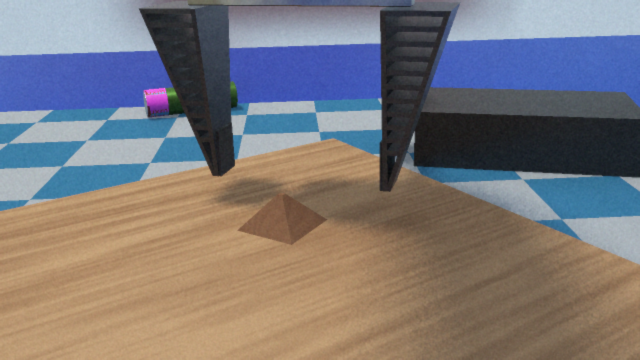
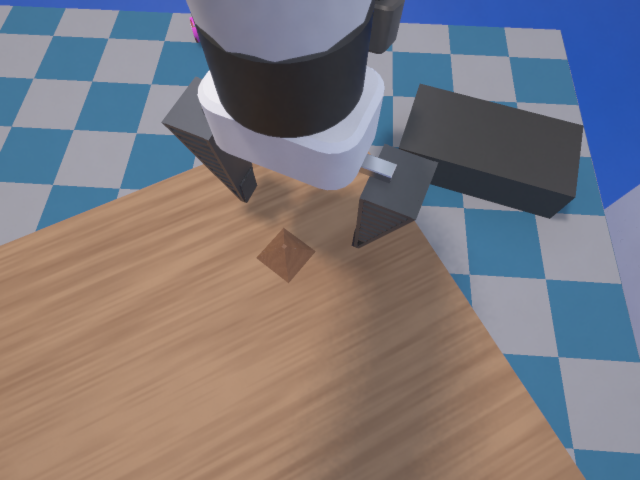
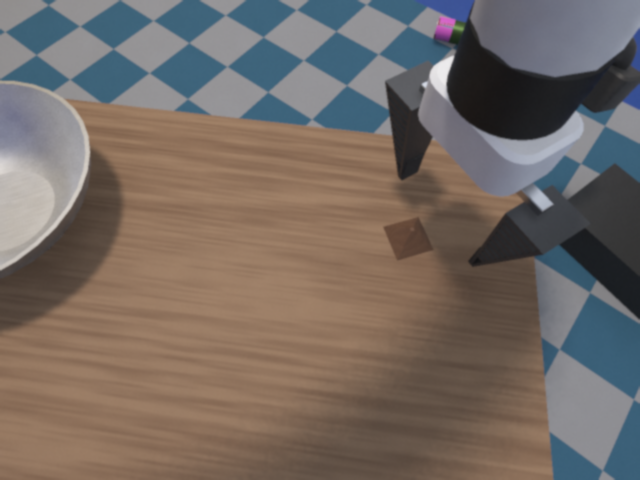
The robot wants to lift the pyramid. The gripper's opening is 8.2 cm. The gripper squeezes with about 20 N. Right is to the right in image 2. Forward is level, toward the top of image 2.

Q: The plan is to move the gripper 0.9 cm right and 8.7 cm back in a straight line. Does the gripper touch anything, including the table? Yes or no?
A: No
